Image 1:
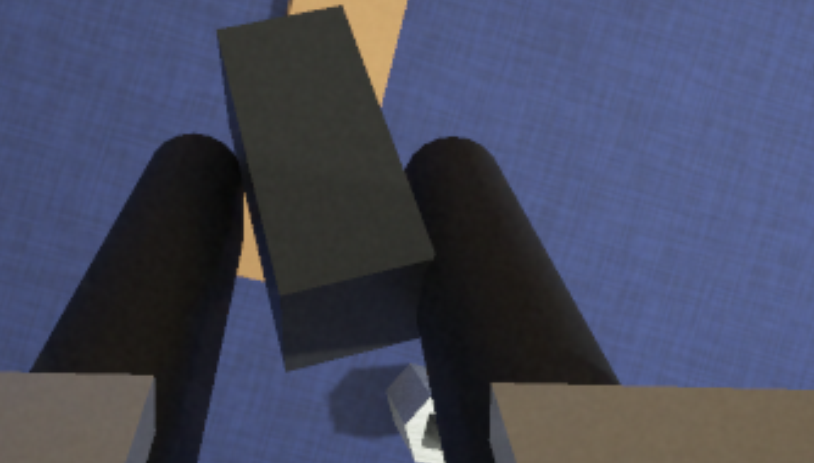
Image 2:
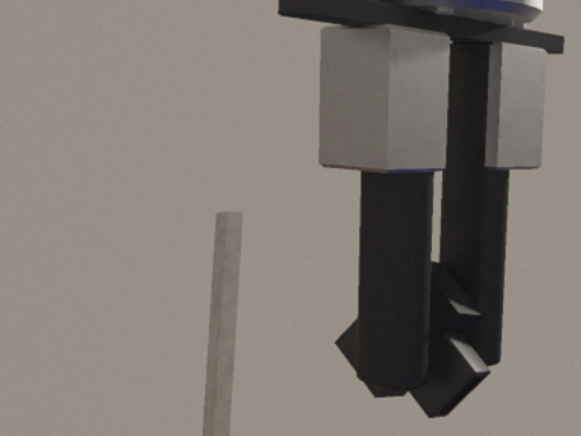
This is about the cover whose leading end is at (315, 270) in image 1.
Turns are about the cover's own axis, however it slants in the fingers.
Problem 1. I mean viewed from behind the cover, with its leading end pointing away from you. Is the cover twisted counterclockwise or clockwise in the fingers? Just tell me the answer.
counterclockwise
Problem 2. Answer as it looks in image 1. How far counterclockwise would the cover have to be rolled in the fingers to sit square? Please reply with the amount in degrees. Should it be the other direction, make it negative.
-15
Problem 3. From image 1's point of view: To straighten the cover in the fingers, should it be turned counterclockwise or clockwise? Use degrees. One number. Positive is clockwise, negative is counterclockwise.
15
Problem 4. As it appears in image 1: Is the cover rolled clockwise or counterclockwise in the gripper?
counterclockwise
